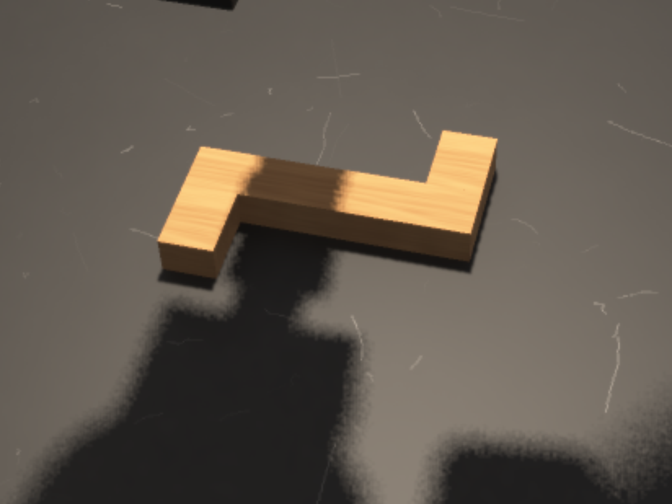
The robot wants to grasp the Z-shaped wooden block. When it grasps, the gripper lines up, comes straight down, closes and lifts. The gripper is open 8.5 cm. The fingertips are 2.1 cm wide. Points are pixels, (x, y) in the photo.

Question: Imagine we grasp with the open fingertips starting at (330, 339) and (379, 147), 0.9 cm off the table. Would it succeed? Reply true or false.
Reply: true
